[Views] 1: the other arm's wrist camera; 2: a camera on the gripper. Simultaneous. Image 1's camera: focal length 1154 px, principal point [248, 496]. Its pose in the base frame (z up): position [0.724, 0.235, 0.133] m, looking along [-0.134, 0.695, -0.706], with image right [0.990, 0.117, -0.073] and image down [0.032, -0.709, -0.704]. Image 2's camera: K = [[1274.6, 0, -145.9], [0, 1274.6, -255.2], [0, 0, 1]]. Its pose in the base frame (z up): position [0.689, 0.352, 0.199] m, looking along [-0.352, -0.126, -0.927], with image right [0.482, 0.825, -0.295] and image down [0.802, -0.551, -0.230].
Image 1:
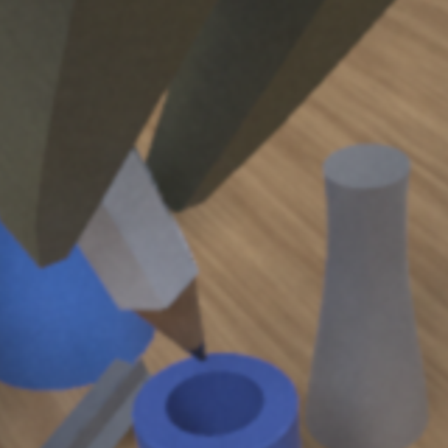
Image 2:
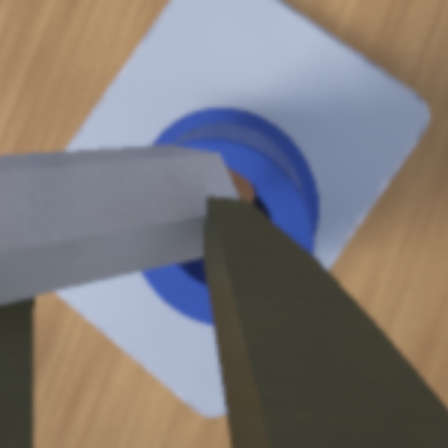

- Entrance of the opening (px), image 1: [214, 402]
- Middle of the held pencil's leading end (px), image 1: [202, 358]
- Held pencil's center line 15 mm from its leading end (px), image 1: [157, 282]
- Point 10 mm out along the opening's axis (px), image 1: [206, 335]
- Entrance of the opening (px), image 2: [219, 231]
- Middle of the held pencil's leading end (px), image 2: [252, 189]
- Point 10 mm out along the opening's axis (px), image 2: [216, 243]
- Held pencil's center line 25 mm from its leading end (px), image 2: [153, 203]
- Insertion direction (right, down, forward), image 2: [0.30, 0.23, 0.93]
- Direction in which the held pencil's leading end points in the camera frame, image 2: [0.61, 0.21, 0.76]
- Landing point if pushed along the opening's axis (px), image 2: [253, 187]
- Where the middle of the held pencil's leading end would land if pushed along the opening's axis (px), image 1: [204, 371]

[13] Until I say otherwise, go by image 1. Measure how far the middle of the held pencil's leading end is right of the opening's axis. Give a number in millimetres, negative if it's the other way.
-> -0.8

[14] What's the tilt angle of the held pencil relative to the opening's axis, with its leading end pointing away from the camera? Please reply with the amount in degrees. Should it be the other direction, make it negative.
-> +14

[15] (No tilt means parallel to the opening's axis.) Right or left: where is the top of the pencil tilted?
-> left

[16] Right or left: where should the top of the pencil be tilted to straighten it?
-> right

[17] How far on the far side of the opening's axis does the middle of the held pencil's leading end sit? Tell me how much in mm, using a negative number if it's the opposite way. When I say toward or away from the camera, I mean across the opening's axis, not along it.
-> +6.1

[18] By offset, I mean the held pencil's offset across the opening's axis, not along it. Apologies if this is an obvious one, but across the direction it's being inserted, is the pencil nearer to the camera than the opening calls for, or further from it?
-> further

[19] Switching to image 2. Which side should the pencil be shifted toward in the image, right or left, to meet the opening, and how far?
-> Left, 3.9 mm

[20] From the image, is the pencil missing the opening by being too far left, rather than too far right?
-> No
